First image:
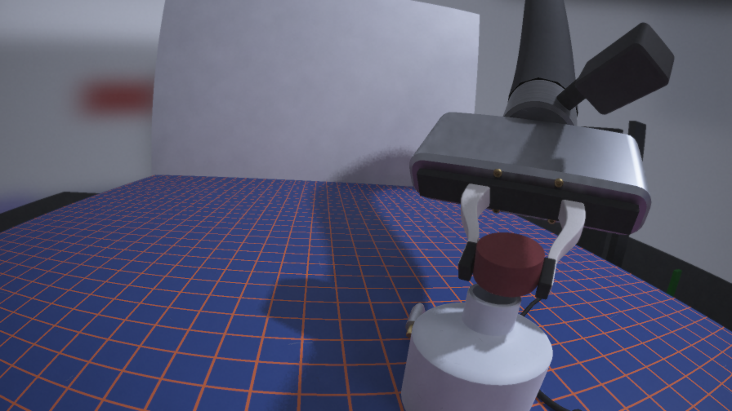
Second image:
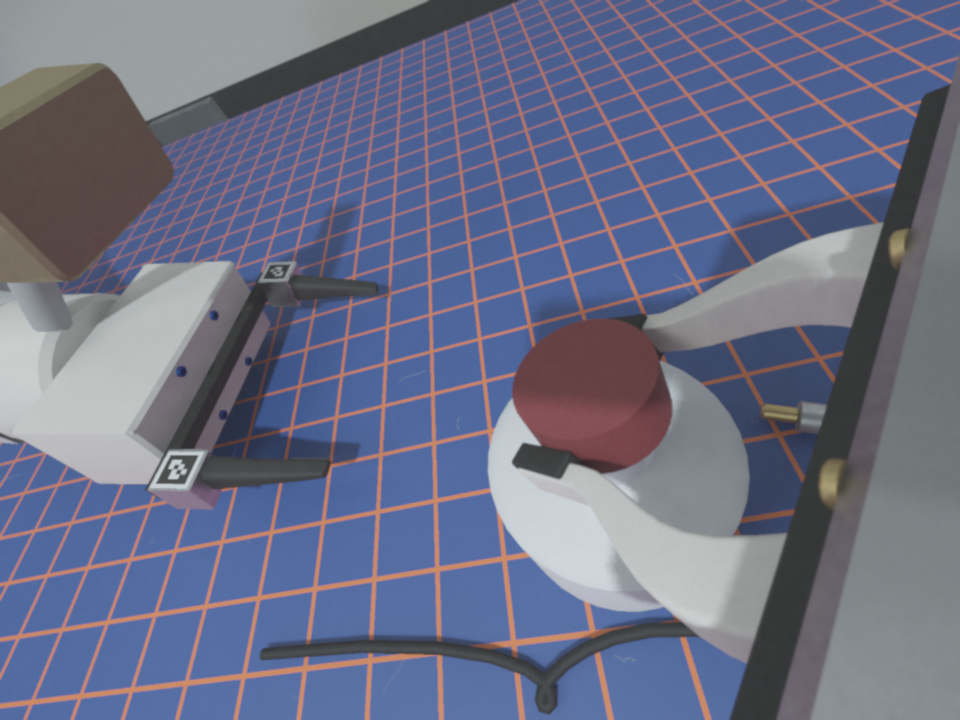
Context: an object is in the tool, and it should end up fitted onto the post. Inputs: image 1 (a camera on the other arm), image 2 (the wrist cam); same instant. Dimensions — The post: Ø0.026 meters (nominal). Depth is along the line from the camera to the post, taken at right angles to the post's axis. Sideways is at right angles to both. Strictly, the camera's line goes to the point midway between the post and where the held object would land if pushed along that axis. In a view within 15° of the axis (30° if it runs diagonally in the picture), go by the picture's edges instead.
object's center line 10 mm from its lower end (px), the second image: (586, 387)

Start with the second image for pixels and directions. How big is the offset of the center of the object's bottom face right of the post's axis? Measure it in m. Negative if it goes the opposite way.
0.000
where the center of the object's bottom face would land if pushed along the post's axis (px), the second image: (603, 428)
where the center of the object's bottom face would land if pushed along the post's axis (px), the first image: (501, 293)
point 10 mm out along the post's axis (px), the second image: (595, 395)

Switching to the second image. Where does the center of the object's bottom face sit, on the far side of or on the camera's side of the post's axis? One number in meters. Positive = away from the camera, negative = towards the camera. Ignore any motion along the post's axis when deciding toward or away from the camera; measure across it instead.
-0.004

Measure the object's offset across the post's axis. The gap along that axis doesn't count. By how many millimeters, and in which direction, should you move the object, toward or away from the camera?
4 mm away from the camera
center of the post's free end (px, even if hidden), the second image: (599, 415)
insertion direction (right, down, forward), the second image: [0.30, 0.56, 0.77]

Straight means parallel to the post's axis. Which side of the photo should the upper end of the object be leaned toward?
The right.

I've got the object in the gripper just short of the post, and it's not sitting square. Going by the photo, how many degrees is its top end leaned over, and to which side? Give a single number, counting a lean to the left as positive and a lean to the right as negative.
10°
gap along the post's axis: 0.009 m
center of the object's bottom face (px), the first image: (505, 276)
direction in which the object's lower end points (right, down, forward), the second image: [0.47, 0.62, 0.63]

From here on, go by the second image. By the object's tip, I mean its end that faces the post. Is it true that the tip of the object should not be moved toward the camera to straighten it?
Yes

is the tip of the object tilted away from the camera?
no
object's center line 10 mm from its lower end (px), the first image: (509, 258)
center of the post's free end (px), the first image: (494, 293)
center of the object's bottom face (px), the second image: (600, 412)

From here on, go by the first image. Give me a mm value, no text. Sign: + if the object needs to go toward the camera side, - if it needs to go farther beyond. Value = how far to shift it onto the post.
2

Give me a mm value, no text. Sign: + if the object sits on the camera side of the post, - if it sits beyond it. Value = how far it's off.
-2

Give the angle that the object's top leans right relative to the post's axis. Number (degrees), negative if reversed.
-1
